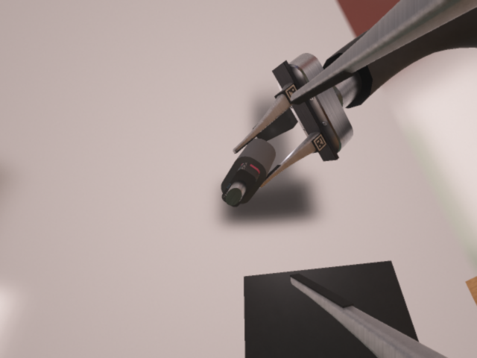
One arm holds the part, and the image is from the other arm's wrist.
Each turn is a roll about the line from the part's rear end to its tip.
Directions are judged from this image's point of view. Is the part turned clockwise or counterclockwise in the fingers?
Counterclockwise
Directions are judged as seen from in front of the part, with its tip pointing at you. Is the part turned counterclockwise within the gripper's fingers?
Yes
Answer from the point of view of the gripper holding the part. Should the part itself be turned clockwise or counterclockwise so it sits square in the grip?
Counterclockwise
